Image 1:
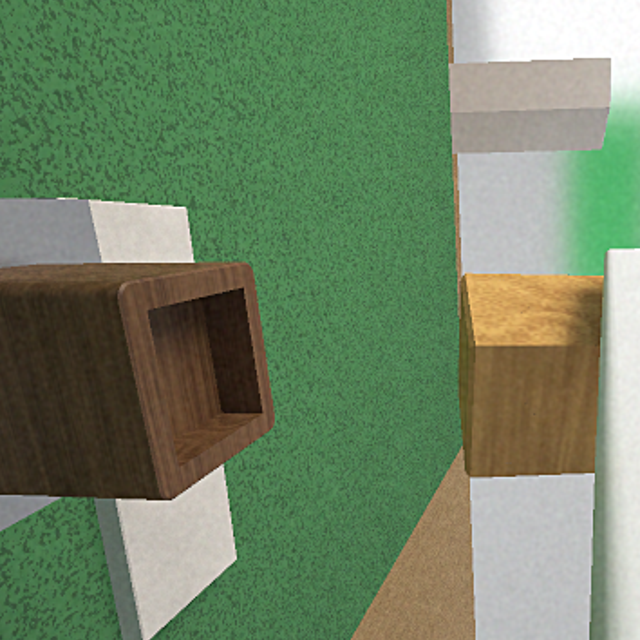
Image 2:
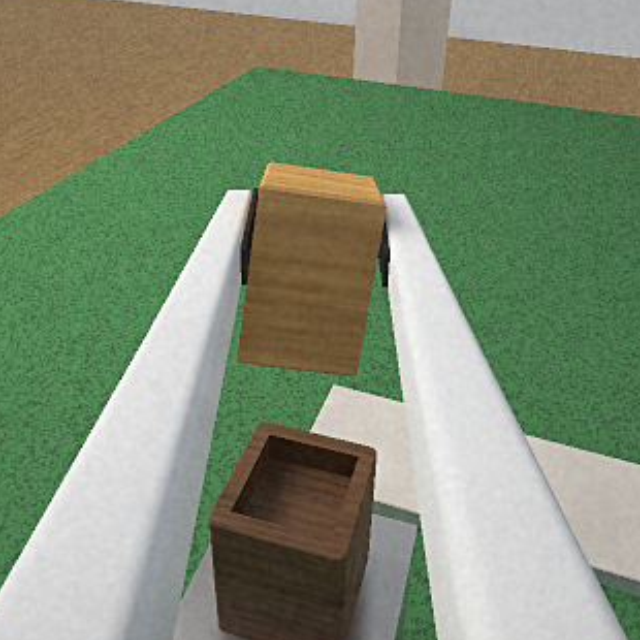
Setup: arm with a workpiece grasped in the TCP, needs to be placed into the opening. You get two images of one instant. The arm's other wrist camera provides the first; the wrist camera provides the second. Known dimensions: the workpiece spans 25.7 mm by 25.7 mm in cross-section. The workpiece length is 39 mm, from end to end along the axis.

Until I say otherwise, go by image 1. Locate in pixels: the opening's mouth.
[214, 369]
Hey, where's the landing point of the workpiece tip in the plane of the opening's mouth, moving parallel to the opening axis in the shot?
[213, 369]
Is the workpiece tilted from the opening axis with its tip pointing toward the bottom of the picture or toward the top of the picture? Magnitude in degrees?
down, 1.2 degrees
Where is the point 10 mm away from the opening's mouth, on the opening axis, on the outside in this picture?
[266, 370]
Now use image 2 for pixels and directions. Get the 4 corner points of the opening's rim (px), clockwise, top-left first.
[269, 434], [358, 456], [331, 539], [230, 511]
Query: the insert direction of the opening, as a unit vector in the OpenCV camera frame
[-0.04, 0.89, 0.46]
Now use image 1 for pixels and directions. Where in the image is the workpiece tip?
[462, 372]
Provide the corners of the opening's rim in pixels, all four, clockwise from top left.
[146, 310], [243, 287], [263, 413], [179, 467]
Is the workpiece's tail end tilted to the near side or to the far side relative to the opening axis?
far side
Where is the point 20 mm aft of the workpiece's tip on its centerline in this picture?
[574, 371]
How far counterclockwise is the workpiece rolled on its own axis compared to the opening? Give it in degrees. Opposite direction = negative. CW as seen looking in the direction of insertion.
17.2
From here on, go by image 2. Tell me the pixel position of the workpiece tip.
[297, 344]
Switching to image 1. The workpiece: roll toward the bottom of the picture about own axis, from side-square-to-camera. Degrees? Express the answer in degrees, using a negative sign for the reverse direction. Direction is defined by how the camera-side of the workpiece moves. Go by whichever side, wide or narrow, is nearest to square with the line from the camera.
33.0
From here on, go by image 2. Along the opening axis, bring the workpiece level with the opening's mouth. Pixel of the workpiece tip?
[297, 482]
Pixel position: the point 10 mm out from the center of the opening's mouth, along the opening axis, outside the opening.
[298, 455]
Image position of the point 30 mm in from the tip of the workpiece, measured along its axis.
[316, 221]
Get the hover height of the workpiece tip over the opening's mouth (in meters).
0.0461 m
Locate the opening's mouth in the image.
[297, 482]
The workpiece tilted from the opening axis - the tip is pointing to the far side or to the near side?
near side
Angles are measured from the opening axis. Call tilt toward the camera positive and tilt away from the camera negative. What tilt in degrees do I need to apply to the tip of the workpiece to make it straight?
-13.4°
